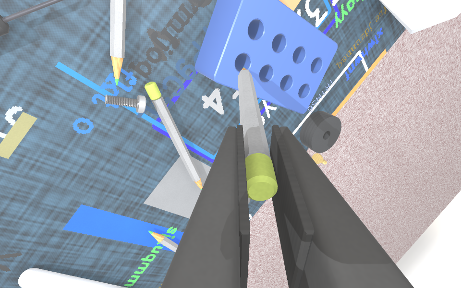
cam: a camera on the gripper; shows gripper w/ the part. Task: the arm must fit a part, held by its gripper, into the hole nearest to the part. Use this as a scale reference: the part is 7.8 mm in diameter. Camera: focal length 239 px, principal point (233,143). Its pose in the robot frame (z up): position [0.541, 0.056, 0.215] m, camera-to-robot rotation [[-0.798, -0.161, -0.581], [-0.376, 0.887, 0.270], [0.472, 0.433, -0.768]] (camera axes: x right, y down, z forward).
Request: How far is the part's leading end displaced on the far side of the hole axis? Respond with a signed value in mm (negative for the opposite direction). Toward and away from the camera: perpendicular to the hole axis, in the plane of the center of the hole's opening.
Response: -1.3
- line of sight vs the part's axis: 14 degrees
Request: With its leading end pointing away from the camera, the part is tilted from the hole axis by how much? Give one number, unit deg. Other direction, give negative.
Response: 26
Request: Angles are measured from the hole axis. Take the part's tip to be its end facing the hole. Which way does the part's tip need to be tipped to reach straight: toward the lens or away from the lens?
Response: Toward the lens, by 26°.
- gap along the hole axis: 4.3 mm
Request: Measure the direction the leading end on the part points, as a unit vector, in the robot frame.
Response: [-0.41, -0.24, -0.88]
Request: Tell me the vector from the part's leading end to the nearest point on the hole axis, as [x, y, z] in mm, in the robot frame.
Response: [-1.2, -2.7, 0.0]
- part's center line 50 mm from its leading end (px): (247,97)
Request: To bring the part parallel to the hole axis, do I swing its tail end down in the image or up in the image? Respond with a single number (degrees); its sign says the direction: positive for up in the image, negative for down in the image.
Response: 12
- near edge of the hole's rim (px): (235,60)
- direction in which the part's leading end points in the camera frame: [0.00, -0.53, 0.85]
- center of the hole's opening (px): (243,63)
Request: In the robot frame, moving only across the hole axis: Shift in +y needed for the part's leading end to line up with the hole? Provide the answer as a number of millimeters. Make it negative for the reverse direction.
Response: -2.7
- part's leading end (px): (243,68)
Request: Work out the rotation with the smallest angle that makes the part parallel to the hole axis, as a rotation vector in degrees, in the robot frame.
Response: [14, -24, 0]
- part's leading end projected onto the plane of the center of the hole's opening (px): (240,66)
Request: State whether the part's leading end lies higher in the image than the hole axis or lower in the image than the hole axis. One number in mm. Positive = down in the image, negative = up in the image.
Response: 2.6
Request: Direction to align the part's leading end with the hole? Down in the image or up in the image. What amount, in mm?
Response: up, 2.6 mm
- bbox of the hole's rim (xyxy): [235, 53, 251, 72]
